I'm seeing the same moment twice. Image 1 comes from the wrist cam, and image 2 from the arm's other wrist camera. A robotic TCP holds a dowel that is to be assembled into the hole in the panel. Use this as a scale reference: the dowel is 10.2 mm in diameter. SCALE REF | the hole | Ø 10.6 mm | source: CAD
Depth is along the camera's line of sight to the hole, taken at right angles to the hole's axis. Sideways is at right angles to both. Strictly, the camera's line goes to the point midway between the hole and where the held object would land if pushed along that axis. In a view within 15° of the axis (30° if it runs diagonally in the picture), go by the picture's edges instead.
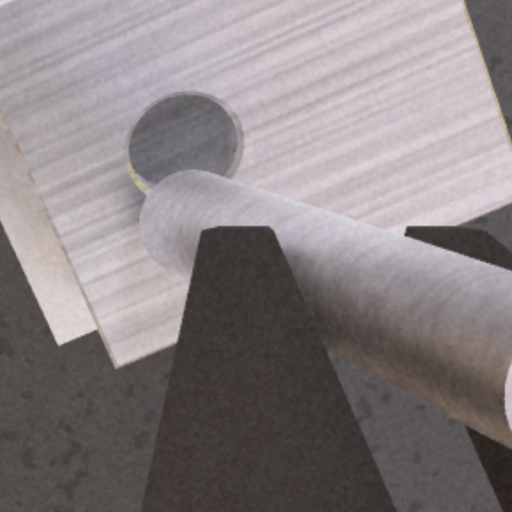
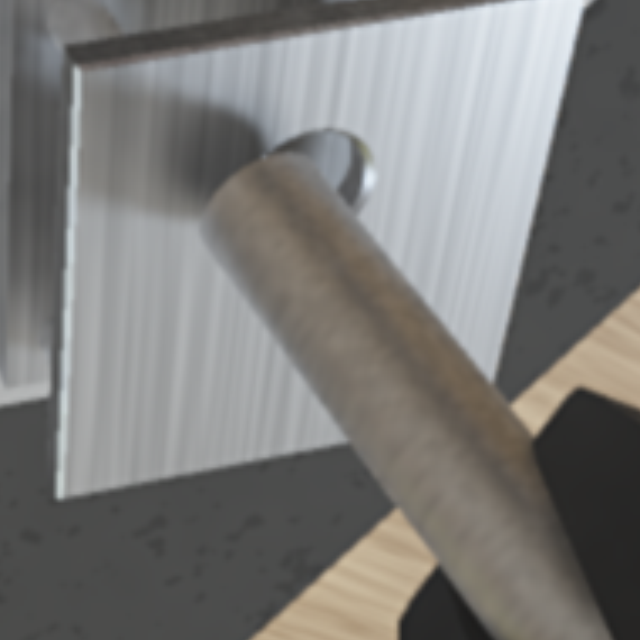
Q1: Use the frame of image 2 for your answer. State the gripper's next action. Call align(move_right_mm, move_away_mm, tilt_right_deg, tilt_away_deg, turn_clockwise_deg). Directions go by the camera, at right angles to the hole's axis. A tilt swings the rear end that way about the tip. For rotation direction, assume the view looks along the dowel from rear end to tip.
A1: align(3.5, 5.2, -2, -14, 0)
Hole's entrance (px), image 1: (184, 148)
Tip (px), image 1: (190, 222)
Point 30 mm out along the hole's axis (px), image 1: (269, 271)
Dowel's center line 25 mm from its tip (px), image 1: (294, 265)
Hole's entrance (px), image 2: (306, 192)
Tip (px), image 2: (258, 204)
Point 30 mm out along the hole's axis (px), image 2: (480, 431)
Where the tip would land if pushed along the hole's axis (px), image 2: (240, 178)
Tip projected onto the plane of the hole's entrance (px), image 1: (181, 208)
